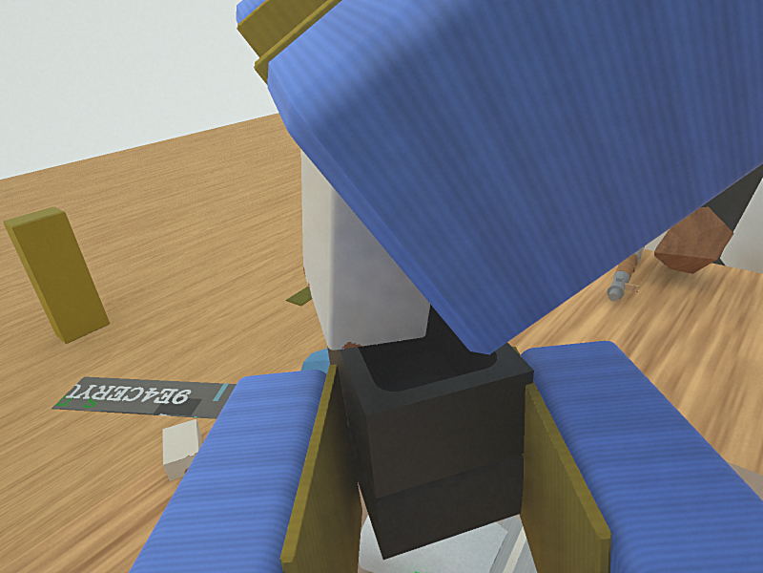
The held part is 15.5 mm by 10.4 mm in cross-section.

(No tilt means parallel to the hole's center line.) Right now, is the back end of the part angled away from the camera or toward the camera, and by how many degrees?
Toward the camera, 6 degrees
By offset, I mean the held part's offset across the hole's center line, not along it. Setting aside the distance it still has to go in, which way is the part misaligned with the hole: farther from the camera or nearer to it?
Nearer
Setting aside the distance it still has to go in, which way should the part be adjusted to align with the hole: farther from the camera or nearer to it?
Farther
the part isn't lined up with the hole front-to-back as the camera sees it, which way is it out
forward, toward the camera
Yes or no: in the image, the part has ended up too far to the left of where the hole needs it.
Yes
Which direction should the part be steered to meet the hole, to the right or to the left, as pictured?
It should be steered to the right.
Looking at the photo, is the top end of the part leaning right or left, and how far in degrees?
Right, 8°
